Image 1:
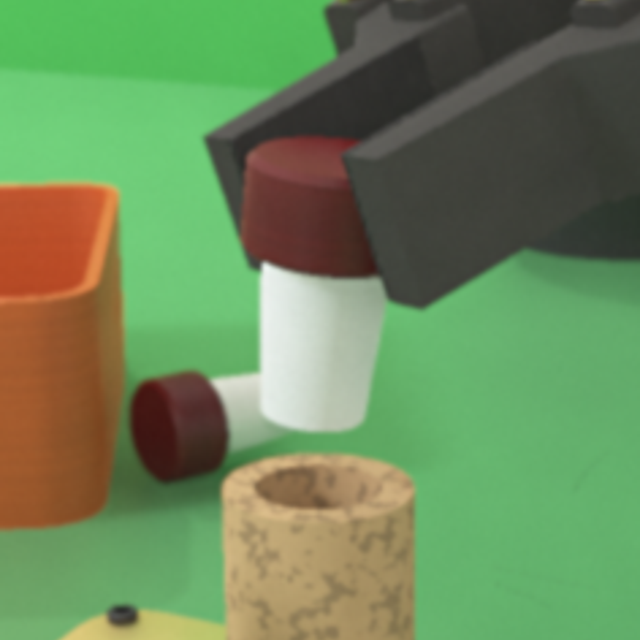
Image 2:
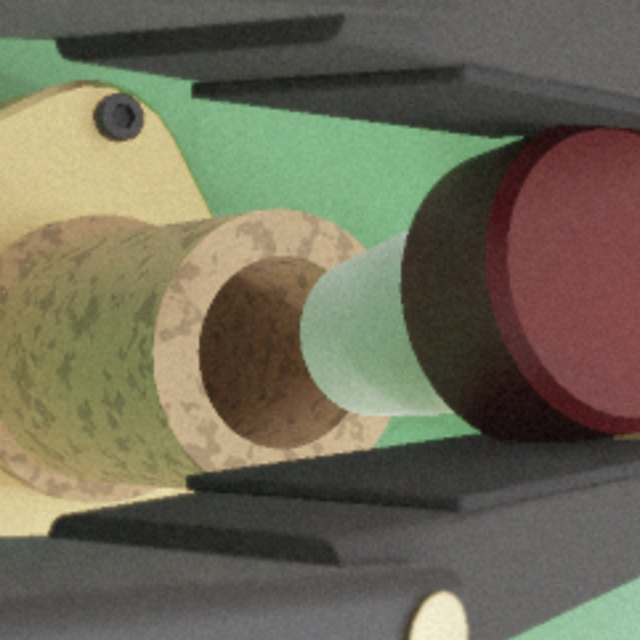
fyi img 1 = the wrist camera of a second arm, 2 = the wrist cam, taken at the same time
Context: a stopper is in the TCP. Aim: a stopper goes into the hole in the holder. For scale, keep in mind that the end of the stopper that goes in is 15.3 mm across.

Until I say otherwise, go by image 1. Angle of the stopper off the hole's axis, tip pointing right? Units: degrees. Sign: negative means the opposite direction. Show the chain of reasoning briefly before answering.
Tip at (312, 411)
30 mm back along its center line: (335, 178)
If it were straight, that would be at (309, 174)
The difference has a component of 26.1 px right
At about 8.36 px/mm, that's 26.1 / 8.36 = 3.1 mm
Its back end leans asin(3.1 / 30) = 6° that way, so its tip points left
=> -6
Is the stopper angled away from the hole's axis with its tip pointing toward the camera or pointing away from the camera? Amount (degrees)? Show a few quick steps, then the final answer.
Tip at (312, 411)
30 mm back along its center line: (335, 178)
If it were straight, that would be at (309, 174)
The difference has a component of 2.9 px toward the camera
At about 1.61 px/mm, that's 2.9 / 1.61 = 1.8 mm
Its back end leans asin(1.8 / 30) = 3° that way, so its tip points away from the camera
=> 3° away
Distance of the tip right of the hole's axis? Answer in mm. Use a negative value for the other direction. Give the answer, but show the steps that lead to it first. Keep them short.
Tip at (312, 411), hole at (318, 486)
Gap along the axis ≈ 10.6 mm
Pushed straight in, it lands at (313, 491)
Its miss has a component of 4.6 px left
Scale that way ≈ 7.95 px/mm
Offset = 4.6 / 7.95 = 0.6 mm
=> -0.6
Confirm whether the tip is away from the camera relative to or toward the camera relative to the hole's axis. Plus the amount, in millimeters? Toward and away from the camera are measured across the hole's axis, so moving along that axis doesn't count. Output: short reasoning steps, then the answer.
Image 1: tip at (312, 411), hole at (318, 486)
Image 2: tip at (371, 336), hole at (285, 352)
Let g be the gap along the axis, d the offset away from image 1's camera, and s the offset to the right in image 1
s ≈ -0.6 mm
In image 1 it looks 9.3 mm out along the axis: 0.93 g + 0.36 d = 9.3
In image 2 it looks -1.0 mm across the axis (down is positive): 0.8 d - 0.6 s = -1.0
Solving: g = 10.7 mm, d = -1.7 mm
=> 1.7 mm toward
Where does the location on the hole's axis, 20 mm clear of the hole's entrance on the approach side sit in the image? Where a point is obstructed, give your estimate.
(316, 334)
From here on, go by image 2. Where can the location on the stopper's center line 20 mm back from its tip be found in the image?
(515, 299)
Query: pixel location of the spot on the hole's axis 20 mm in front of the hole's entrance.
(425, 347)
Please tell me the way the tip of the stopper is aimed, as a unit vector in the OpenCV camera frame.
[-0.65, 0.18, 0.74]
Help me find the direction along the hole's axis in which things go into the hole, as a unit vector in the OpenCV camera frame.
[-0.70, 0.07, 0.72]
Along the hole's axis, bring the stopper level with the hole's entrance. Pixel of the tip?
(300, 339)
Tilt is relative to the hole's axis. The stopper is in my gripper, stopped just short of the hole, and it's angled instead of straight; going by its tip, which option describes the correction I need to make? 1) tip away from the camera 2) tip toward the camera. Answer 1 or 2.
2
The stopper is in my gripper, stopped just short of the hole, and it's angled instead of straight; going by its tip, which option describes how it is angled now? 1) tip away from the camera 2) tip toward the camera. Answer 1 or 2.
1
